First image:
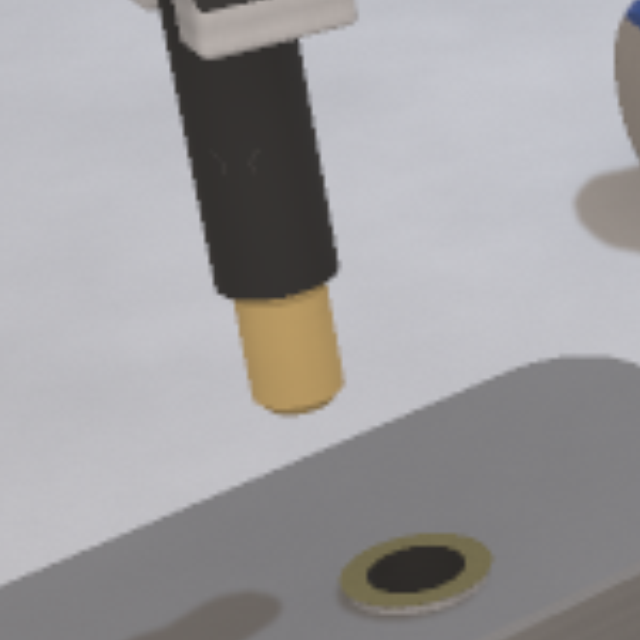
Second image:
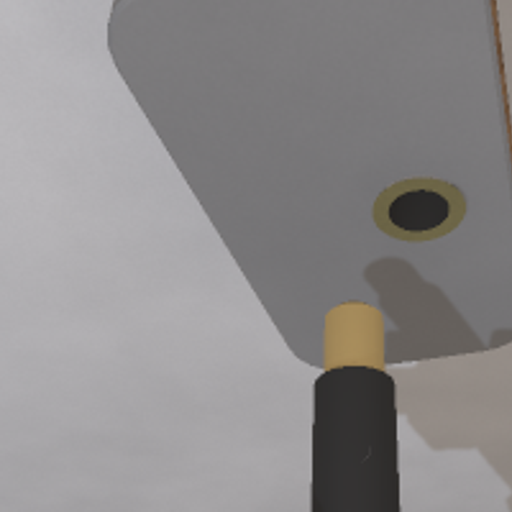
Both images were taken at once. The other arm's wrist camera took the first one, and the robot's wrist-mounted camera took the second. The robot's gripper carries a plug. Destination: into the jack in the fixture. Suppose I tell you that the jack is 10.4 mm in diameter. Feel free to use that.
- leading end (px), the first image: [300, 401]
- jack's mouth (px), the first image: [416, 569]
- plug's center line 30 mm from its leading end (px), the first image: [248, 125]
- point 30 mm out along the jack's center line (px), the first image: [369, 301]
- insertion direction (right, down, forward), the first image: [0.12, 0.89, 0.44]
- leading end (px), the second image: [353, 312]
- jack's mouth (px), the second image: [418, 211]
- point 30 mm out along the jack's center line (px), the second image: [428, 362]
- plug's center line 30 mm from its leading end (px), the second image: [355, 482]
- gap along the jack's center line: 17 mm
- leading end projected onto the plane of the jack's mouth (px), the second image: [353, 234]
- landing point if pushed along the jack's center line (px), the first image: [327, 544]

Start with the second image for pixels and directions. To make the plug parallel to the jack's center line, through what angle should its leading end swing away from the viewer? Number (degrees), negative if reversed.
0.0

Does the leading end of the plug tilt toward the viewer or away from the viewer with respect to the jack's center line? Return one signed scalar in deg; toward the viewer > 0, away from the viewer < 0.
0.0

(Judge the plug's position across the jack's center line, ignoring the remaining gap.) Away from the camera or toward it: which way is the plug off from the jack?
away

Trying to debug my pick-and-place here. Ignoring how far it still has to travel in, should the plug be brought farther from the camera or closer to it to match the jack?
Closer

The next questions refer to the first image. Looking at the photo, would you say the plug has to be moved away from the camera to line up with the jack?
No
